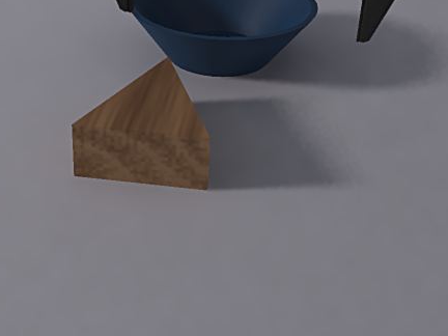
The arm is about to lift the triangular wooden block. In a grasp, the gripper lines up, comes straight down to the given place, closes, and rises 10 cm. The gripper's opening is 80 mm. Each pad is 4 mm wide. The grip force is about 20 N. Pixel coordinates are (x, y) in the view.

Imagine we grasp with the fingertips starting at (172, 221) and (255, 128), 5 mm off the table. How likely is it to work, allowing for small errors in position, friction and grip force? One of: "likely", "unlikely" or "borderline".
borderline
